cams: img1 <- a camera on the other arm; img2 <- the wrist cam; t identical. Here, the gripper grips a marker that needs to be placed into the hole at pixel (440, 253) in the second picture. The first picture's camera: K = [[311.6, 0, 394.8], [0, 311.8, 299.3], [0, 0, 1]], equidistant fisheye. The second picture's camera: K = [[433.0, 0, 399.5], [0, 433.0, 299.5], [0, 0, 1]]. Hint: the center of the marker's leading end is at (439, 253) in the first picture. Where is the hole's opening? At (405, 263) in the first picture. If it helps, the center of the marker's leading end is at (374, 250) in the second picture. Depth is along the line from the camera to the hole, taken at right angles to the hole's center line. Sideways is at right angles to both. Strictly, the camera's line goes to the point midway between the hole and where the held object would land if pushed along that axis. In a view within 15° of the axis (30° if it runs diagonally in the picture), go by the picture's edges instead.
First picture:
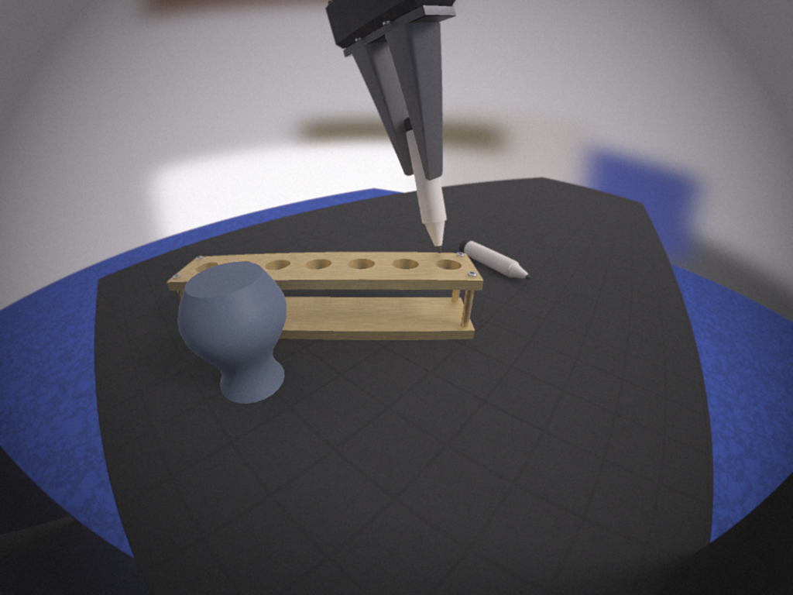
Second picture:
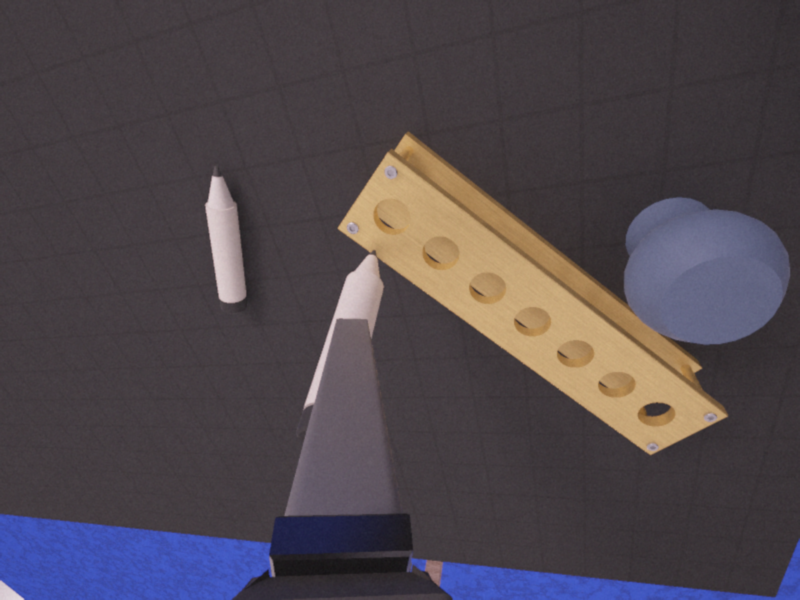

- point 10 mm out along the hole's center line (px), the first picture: (405, 248)

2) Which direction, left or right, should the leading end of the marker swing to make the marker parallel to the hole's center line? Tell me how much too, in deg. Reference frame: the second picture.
right, 9 degrees

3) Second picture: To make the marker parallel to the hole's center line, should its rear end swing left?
yes
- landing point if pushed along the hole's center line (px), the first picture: (439, 253)
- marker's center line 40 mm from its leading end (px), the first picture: (429, 193)

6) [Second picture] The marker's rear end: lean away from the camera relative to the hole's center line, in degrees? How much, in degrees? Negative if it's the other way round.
12

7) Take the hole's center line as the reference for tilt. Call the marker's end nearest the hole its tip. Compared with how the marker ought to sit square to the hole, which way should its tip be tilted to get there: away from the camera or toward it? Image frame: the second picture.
Away from the camera
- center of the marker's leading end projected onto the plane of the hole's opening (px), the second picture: (374, 250)

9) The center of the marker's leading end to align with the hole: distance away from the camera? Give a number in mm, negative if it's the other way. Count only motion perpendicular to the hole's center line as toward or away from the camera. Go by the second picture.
-12.8

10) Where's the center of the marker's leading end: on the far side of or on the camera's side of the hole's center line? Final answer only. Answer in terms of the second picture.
far side
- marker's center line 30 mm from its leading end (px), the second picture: (360, 298)
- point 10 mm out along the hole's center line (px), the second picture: (437, 263)
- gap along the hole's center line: 0.4 mm

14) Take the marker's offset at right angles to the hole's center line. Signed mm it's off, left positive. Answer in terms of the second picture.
27.5 mm

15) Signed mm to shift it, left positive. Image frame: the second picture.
-27.5 mm
